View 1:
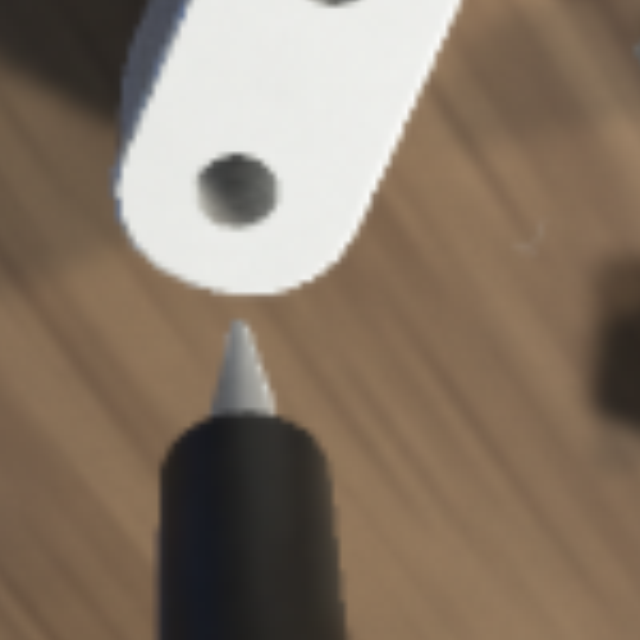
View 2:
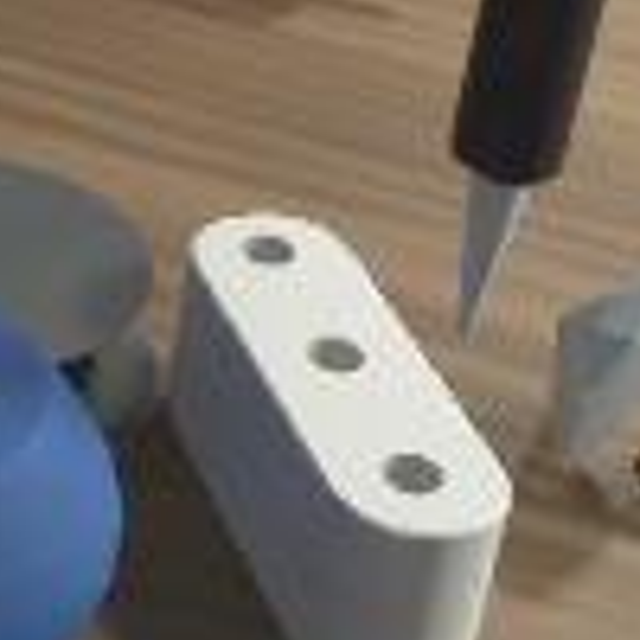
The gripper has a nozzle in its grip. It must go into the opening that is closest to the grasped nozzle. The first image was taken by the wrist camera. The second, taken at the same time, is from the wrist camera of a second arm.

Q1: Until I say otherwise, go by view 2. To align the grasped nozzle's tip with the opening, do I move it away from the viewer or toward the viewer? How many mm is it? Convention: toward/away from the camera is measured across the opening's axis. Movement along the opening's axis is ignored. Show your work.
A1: View 2: tip at (461, 335), opening at (412, 473)
View 1: tip at (239, 327), opening at (236, 192)
Let g be the gap along the axis, d the offset away from view 2's camera, and s the offset to the right in view 2
s ≈ 2.2 mm
In view 2 it looks 17.8 mm out along the axis: 0.8 g + 0.61 d = 17.8
In view 1 it looks 12.6 mm out along the axis: 0.44 g - 0.53 d + 0.72 s = 12.6
Solving: g = 23.3 mm, d = -1.4 mm
Answer: Away, 1.4 mm
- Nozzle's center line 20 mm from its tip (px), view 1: (243, 442)
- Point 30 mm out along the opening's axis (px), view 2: (455, 281)
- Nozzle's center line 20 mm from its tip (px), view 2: (495, 197)
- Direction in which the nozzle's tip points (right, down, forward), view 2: [-0.15, 0.84, 0.51]
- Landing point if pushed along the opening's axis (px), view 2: (428, 484)
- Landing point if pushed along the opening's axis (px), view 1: (238, 215)
